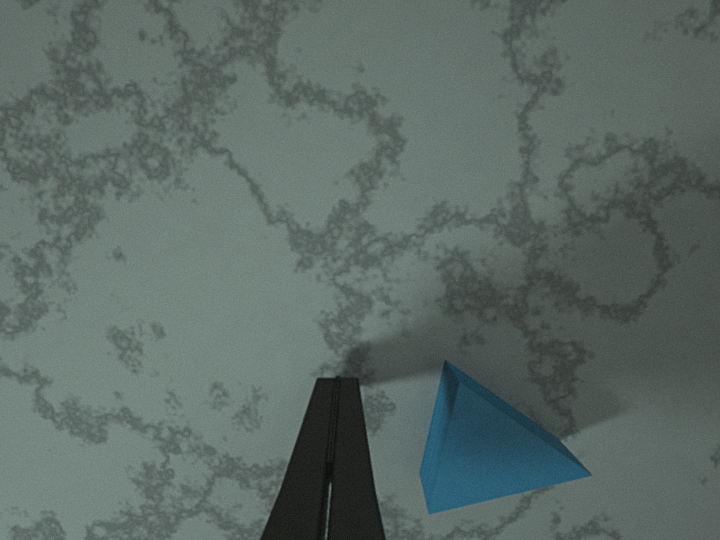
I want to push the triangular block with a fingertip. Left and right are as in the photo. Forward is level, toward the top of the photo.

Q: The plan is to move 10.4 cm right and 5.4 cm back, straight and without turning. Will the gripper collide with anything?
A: Yes.
